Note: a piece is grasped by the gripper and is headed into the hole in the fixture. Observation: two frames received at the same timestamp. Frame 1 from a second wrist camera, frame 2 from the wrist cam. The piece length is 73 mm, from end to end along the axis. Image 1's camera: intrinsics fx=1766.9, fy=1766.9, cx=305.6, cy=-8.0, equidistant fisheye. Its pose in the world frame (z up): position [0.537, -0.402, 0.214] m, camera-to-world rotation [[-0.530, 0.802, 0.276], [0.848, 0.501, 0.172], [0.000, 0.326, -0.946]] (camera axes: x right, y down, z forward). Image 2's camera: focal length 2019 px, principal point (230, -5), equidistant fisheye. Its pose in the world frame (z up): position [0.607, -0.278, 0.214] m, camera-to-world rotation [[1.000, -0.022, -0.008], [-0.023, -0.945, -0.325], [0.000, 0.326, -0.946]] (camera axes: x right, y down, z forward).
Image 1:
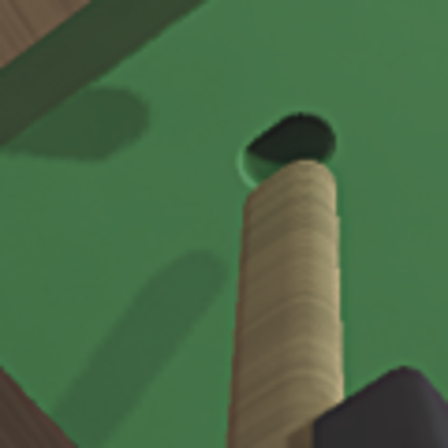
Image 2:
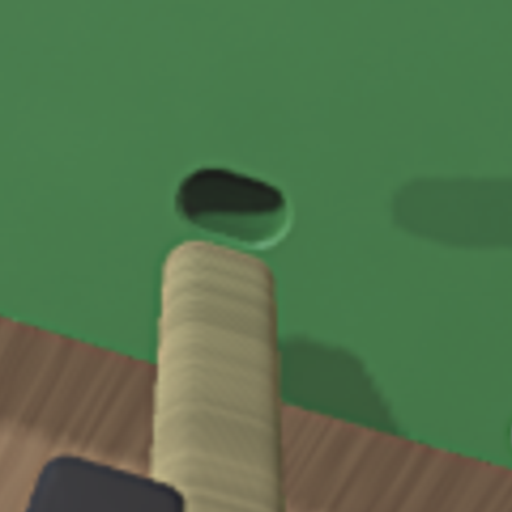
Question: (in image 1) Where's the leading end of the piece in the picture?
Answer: (289, 199)

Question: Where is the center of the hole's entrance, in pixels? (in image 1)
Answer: (286, 152)

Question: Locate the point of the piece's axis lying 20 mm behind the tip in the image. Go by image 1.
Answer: (287, 293)

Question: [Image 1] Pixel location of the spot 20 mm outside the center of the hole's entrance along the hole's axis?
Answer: (284, 234)

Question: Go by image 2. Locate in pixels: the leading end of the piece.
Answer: (219, 278)

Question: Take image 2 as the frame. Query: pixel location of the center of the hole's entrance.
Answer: (234, 208)

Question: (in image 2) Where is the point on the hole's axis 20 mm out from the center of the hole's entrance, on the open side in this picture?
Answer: (234, 303)

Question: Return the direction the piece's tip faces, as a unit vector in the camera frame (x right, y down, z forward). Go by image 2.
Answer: [0.00, -0.33, 0.95]

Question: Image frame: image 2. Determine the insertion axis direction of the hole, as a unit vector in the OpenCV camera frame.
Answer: [0.00, -0.33, 0.95]

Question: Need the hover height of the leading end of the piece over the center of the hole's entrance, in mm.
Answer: 14

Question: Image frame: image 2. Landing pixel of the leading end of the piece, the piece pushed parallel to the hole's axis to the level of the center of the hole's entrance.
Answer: (220, 211)

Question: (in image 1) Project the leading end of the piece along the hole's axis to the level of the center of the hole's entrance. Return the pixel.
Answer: (290, 142)

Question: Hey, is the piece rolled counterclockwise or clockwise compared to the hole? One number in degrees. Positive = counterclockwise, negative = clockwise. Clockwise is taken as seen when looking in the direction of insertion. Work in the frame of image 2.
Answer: 0

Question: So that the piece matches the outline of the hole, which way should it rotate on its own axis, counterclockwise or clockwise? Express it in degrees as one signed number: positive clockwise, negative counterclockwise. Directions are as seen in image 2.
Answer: 0
